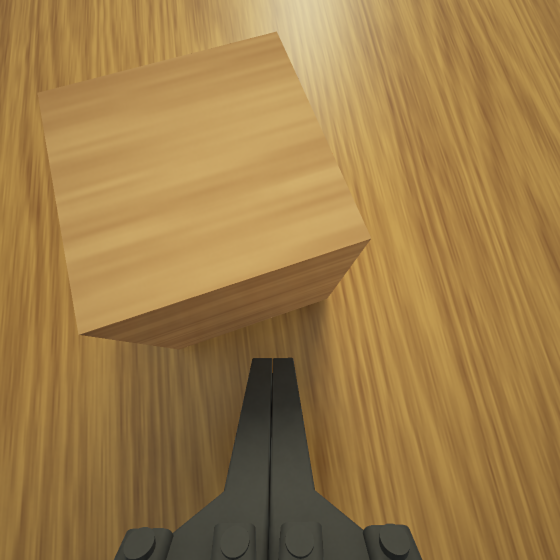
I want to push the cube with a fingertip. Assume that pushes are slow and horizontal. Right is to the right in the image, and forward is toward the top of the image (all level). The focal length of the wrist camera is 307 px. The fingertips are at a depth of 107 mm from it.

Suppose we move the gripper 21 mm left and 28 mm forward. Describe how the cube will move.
It slides, and turns clockwise by about 15° (seen from above).

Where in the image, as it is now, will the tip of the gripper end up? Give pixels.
[217, 305]

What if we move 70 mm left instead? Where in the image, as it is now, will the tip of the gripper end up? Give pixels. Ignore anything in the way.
[71, 383]

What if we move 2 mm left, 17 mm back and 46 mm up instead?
[258, 492]

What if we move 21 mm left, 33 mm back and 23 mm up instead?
[186, 530]
